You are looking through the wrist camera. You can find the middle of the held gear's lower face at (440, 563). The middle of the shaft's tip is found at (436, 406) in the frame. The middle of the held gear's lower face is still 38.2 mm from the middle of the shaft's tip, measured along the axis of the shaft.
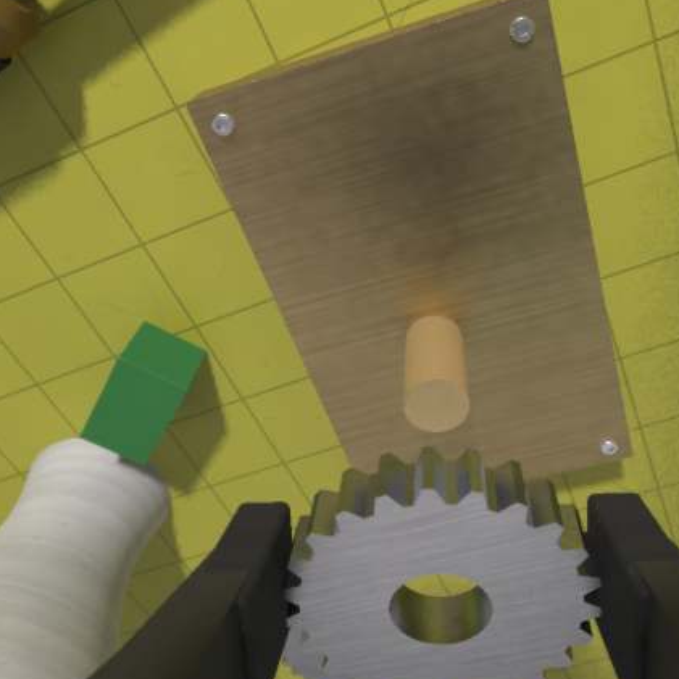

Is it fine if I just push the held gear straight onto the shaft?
Yes. It's lined up and straight, so guide it straight on.
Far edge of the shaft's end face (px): (437, 432)
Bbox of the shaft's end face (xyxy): [403, 379, 469, 431]
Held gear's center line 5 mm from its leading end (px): (440, 591)
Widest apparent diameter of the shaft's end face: 66 px
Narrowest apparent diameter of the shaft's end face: 53 px
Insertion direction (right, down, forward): [0.01, -0.50, 0.87]
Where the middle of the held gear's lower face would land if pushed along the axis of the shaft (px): (434, 405)
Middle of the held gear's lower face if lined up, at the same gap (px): (442, 564)
